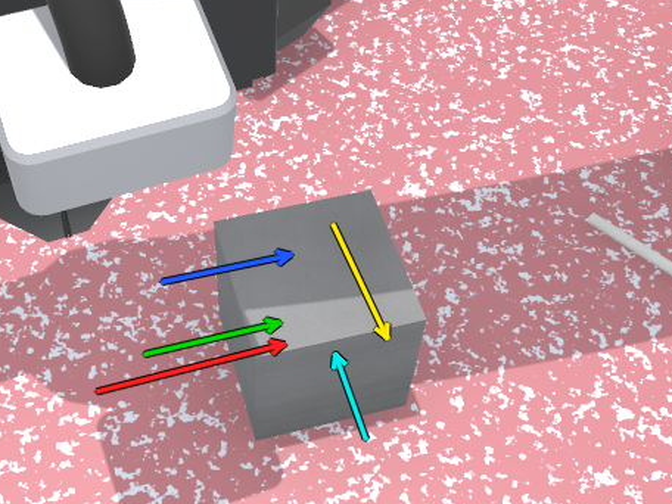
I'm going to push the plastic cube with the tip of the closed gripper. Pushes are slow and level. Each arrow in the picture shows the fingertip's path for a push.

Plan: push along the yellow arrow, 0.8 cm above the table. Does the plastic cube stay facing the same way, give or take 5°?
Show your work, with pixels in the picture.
The push goes from (333, 225) to (386, 337).
In the picture, it goes mostly down.
The center of mass is at (312, 316). Projected to the push's height, it's at (310, 345).
The push's line passes right of the center of mass.
Pushing down, right of the center of mass, turns it clockwise.
Answer: No.
